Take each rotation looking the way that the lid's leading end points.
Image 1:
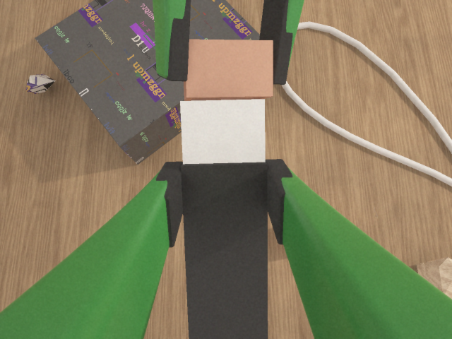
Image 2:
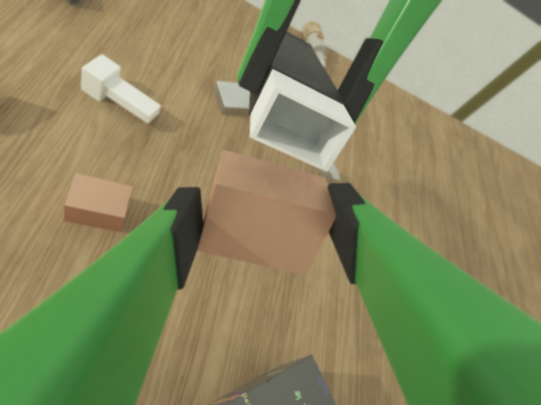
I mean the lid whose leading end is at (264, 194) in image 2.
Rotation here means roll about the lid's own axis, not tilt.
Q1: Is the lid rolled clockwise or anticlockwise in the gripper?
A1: clockwise
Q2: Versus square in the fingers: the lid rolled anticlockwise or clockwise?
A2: clockwise
